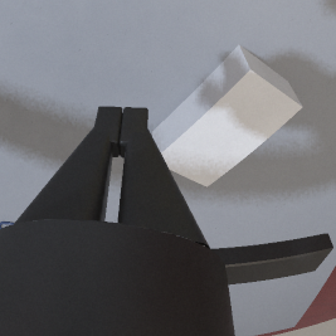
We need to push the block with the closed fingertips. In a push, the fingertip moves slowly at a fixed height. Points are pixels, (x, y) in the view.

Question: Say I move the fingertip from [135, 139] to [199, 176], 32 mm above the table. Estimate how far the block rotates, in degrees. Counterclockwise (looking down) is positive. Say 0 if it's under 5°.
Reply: 40
